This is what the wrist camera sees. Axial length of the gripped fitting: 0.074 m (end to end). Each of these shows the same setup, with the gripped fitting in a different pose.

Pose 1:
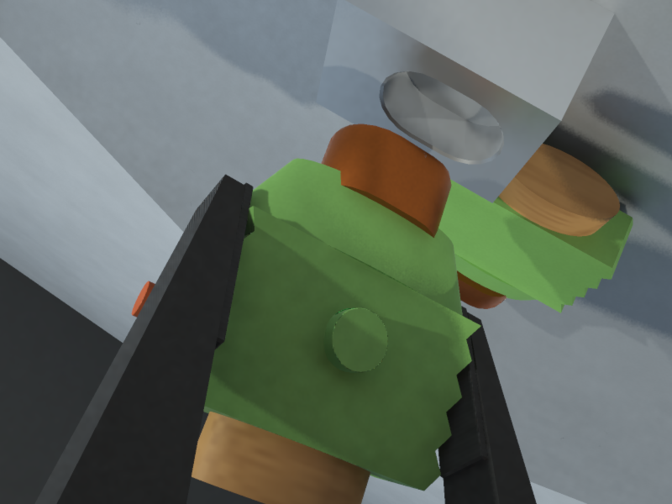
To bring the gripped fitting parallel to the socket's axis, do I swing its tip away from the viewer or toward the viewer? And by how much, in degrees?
Away, 4 degrees
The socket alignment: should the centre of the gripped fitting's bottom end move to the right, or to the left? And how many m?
Right, 0.0042 m
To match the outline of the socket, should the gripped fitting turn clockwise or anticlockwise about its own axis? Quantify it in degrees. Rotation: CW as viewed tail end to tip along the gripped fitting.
Anticlockwise, 22 degrees

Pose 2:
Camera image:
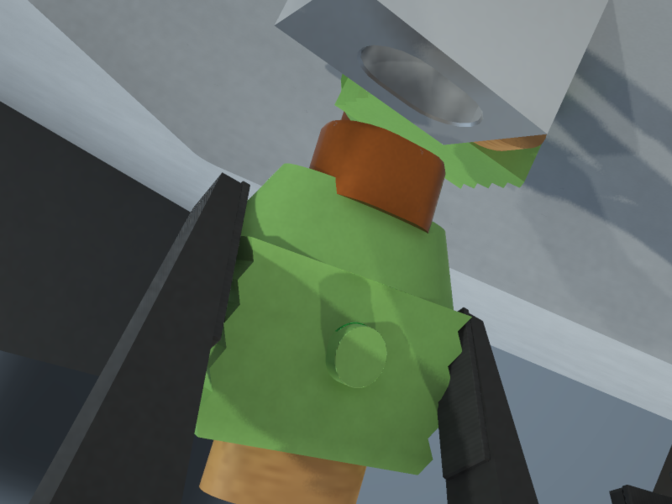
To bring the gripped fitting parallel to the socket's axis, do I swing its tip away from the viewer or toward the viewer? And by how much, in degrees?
0 degrees
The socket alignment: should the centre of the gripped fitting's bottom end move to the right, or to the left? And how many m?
Right, 0.0011 m
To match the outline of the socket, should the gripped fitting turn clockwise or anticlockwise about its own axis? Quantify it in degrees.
Anticlockwise, 5 degrees
